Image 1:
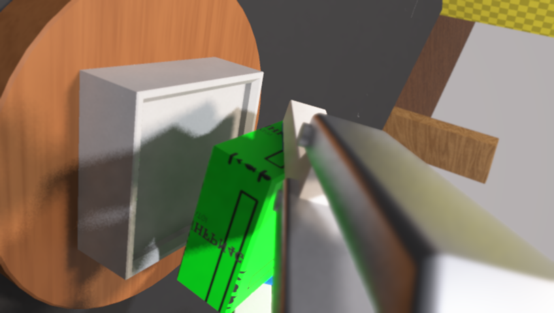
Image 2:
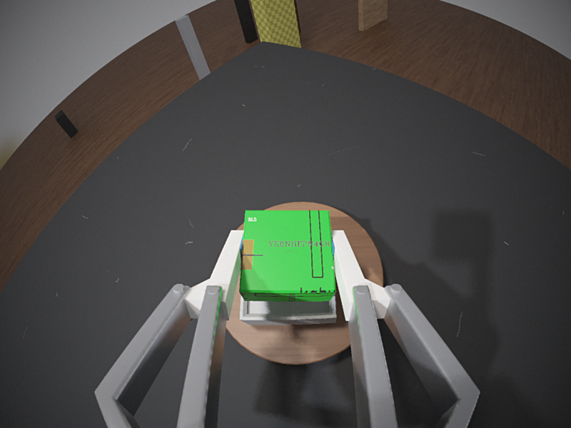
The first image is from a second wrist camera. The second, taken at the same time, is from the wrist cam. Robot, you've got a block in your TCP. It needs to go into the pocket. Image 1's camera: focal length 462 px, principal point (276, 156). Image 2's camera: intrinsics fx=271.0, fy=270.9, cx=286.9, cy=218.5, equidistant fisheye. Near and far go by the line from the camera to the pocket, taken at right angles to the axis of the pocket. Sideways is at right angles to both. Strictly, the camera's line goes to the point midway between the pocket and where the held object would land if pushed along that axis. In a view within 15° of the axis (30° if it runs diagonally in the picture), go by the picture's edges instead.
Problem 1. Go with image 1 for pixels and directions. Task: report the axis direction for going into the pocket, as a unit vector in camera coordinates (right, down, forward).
[-0.84, -0.33, 0.43]
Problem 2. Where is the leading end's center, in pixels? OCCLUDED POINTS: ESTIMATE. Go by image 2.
(287, 262)
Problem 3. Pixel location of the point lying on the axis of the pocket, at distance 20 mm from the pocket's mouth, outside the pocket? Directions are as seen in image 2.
(281, 262)
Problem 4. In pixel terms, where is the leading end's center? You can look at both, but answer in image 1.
(239, 190)
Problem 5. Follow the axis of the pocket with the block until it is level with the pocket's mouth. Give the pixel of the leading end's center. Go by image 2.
(291, 271)
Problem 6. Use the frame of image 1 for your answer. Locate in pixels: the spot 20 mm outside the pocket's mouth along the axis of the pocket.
(251, 189)
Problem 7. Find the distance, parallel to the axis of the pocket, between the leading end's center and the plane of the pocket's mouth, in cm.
1.50 cm
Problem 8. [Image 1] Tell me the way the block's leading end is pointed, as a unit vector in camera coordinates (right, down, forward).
[-0.81, -0.46, 0.36]
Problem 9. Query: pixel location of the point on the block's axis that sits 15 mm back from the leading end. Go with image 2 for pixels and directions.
(287, 252)
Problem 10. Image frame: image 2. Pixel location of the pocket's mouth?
(286, 273)
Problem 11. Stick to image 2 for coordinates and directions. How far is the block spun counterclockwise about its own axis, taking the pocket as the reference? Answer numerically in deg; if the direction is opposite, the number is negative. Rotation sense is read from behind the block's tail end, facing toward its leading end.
0
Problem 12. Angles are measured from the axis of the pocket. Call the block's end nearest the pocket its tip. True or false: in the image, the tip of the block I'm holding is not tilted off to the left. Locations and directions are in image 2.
False
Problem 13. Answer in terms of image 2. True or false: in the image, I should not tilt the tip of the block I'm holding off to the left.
True
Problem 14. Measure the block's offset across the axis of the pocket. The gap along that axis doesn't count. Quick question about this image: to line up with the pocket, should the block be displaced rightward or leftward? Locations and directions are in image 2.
It should be displaced leftward.
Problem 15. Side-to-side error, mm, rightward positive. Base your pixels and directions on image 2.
3.1 mm
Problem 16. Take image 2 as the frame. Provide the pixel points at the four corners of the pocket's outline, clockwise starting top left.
(249, 239), (324, 234), (329, 311), (245, 313)
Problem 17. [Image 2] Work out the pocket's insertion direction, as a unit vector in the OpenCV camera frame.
[0.15, 0.49, 0.86]
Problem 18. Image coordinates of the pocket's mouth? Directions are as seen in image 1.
(201, 167)
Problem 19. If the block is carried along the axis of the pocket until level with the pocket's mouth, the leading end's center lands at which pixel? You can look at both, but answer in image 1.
(203, 173)
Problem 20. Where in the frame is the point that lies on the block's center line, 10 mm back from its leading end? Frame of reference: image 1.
(265, 206)
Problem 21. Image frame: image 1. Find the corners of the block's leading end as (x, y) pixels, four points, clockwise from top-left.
(212, 146), (295, 116), (258, 220), (177, 274)
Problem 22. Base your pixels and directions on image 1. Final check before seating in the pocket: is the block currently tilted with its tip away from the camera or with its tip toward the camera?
It is tilted with its tip 5° toward the camera.
